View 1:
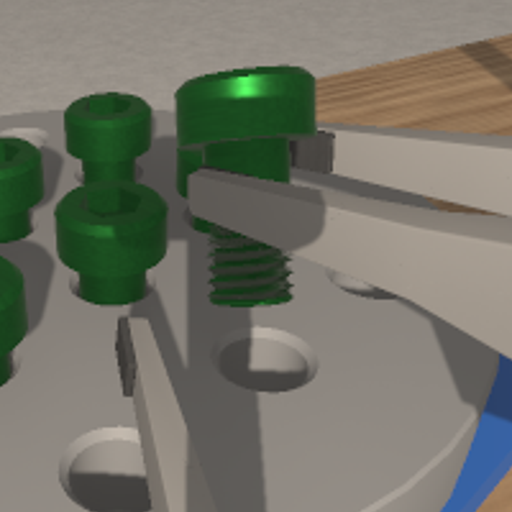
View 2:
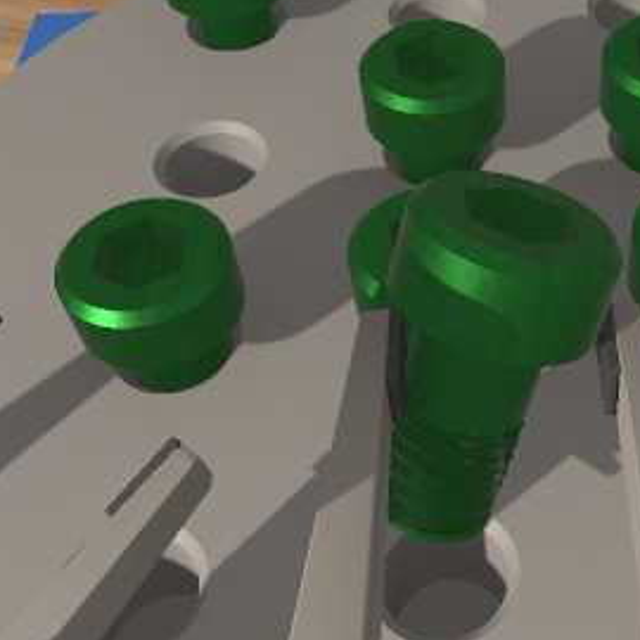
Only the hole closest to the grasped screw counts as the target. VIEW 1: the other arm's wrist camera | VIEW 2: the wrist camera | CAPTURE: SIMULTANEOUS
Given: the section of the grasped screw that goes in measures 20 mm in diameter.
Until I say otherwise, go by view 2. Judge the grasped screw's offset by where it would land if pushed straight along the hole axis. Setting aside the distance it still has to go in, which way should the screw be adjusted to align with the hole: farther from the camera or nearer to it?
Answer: Nearer
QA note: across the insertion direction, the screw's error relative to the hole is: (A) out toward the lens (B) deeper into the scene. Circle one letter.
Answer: B
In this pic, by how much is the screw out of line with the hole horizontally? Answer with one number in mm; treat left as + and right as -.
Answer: +0.7 mm
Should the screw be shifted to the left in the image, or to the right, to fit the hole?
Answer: It should be shifted to the right.
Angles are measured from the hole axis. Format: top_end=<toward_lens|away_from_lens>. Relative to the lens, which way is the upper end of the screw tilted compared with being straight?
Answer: top_end=away_from_lens
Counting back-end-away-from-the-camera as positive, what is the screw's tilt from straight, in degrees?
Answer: 19 degrees
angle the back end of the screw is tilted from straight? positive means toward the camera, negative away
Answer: -19°
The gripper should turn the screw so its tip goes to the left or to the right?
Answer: So the tip goes to the right.
